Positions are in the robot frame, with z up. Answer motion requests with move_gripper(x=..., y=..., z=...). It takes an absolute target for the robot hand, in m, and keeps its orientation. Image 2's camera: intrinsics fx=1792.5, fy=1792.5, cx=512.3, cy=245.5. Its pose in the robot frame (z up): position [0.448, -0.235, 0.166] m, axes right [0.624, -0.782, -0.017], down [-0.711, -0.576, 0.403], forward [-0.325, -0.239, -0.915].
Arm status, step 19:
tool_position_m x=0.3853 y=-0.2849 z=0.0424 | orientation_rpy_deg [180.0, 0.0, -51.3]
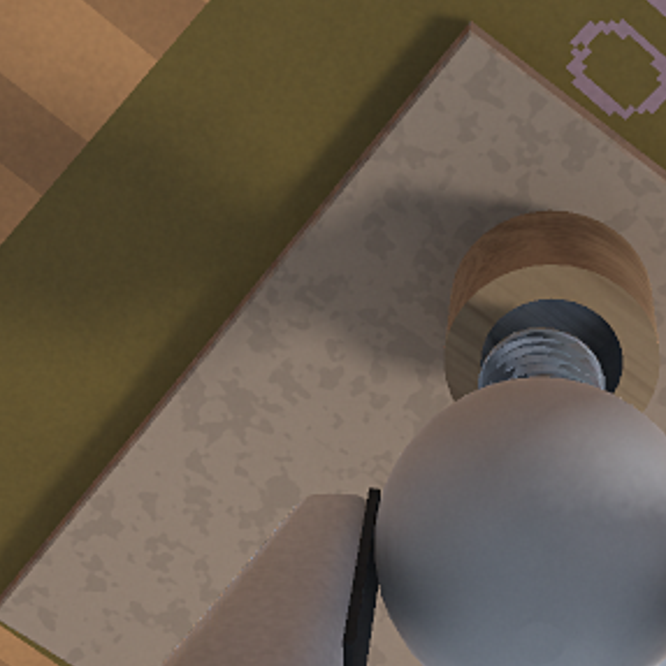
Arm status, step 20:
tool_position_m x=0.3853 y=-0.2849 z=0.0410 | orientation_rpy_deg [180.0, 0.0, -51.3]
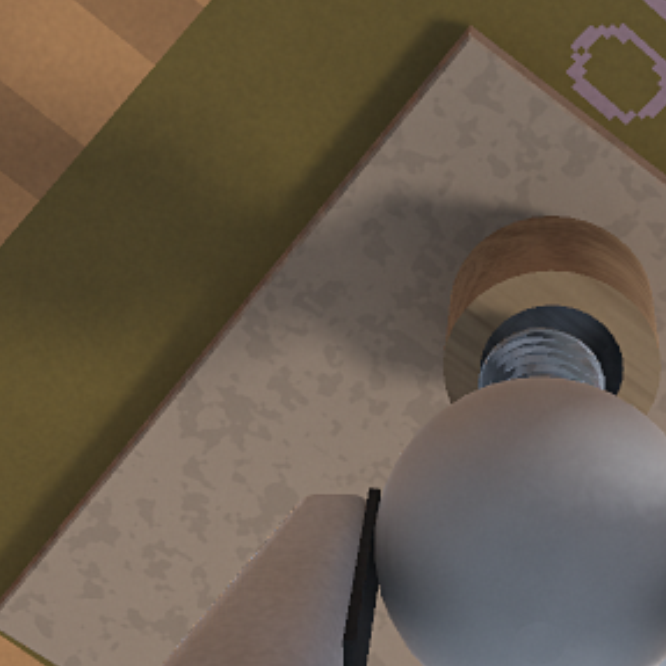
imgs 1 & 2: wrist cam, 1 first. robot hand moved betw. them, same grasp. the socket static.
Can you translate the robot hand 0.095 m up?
move_gripper(x=0.3853, y=-0.2849, z=0.1360)
